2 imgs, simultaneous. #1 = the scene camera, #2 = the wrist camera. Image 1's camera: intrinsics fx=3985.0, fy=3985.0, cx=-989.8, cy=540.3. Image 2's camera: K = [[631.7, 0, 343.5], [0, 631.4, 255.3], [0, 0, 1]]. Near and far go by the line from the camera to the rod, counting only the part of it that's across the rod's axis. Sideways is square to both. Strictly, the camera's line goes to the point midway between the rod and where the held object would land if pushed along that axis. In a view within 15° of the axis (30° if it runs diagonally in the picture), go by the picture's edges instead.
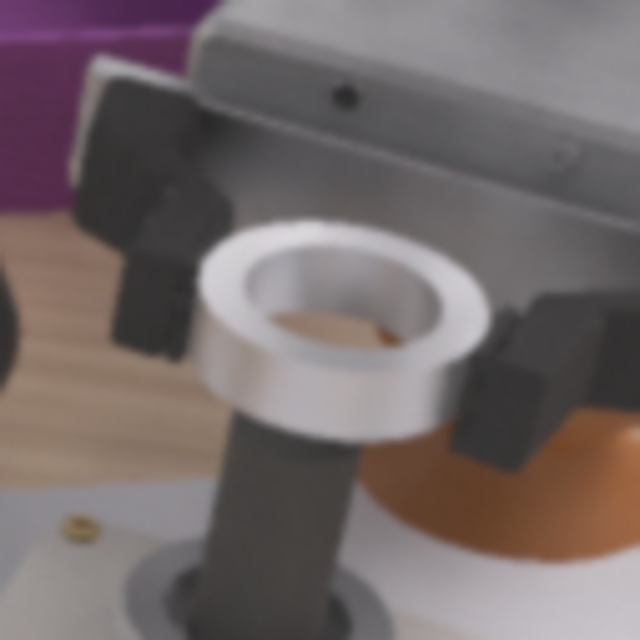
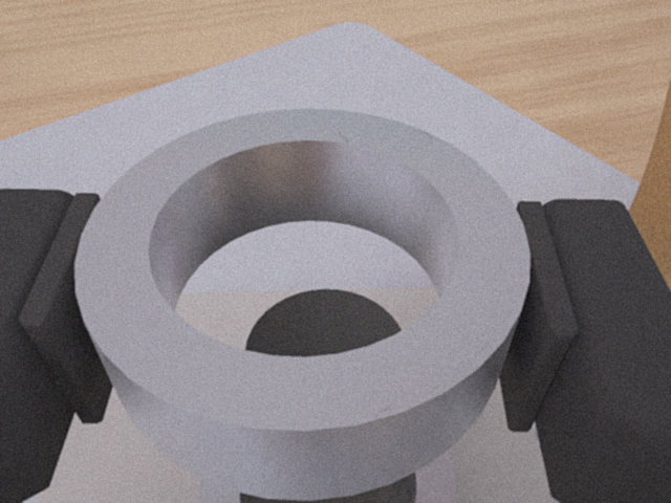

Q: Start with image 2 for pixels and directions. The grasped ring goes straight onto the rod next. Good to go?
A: Yes. It's lined up and straight, so slide it straight on.
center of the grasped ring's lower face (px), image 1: (328, 363)
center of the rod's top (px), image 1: (299, 424)
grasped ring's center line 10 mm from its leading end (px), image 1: (340, 307)
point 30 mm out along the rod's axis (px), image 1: (335, 257)
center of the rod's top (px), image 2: (326, 349)
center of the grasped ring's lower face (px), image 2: (309, 311)
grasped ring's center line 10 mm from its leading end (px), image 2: (306, 245)
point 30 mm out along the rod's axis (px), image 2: (323, 148)
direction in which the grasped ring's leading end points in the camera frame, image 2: [-0.01, 0.70, 0.72]
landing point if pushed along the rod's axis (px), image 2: (311, 367)
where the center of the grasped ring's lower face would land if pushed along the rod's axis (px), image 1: (315, 420)

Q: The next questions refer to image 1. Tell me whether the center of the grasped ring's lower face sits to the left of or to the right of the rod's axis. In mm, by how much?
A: right, 2.2 mm

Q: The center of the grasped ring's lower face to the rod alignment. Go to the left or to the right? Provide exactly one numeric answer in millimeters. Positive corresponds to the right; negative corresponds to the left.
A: -2.2
